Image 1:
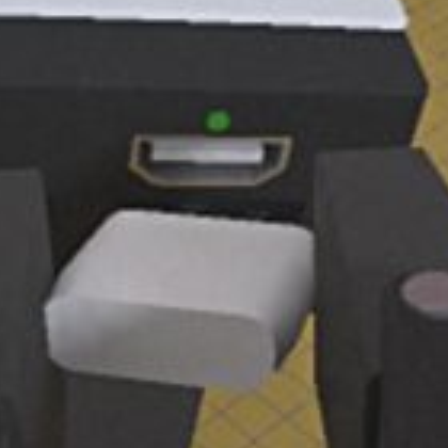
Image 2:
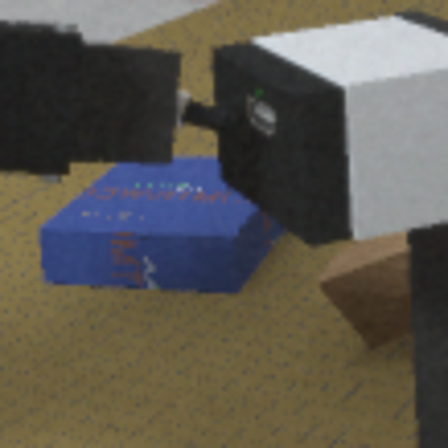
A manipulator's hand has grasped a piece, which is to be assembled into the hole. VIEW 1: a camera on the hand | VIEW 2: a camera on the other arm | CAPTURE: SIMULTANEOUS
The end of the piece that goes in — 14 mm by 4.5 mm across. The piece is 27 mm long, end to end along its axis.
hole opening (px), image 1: (209, 161)
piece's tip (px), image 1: (235, 217)
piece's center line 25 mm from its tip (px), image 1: (163, 330)
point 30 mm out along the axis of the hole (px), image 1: (265, 395)
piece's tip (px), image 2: (226, 122)
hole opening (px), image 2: (261, 116)
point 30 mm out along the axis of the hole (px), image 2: (129, 139)
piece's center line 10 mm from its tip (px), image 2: (181, 110)
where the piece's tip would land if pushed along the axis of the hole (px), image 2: (262, 115)
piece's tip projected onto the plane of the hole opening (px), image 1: (220, 158)
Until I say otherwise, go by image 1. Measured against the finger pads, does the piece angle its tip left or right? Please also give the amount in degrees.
right, 16°
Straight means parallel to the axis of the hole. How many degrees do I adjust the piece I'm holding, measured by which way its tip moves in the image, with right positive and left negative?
-18°
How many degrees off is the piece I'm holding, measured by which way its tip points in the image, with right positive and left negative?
18°
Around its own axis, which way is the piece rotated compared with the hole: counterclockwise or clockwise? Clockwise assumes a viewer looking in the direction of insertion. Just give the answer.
counterclockwise
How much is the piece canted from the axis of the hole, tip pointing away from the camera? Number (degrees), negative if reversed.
27
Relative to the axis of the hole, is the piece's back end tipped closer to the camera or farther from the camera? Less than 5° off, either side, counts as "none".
closer
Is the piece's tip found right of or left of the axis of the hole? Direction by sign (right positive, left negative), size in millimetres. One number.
1.2
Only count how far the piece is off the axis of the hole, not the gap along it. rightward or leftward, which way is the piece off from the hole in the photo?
rightward
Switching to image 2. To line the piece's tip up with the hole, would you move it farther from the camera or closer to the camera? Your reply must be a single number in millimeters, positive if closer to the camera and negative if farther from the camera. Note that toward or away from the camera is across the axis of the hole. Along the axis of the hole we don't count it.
-1.2
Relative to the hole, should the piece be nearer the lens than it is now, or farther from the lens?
Farther
